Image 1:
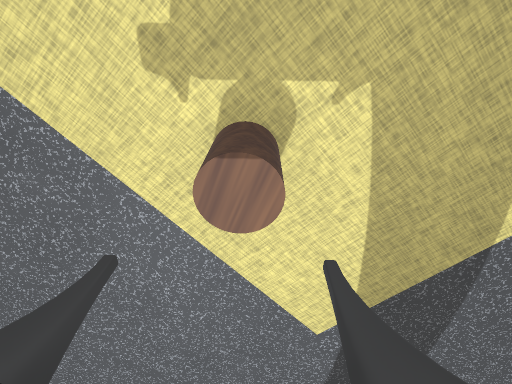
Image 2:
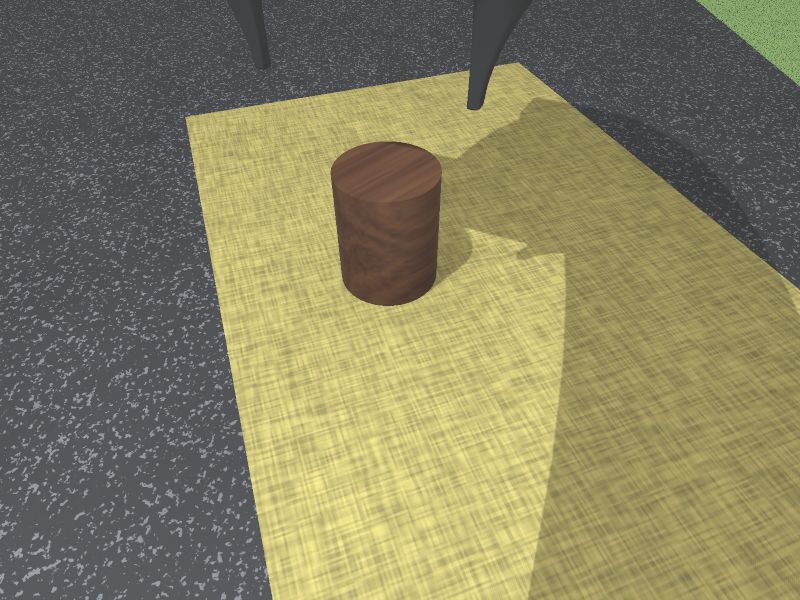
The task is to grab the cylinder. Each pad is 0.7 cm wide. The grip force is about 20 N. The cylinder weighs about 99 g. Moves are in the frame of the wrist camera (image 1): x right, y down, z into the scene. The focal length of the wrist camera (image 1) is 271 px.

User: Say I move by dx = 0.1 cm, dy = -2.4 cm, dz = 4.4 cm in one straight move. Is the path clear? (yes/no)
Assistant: yes

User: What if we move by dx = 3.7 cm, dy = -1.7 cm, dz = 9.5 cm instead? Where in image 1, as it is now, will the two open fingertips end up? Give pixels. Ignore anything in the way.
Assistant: [221, 210] and [339, 212]

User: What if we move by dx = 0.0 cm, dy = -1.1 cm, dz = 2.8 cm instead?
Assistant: [142, 227] and [311, 231]

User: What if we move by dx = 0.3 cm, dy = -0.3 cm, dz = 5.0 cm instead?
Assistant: [160, 235] and [308, 239]
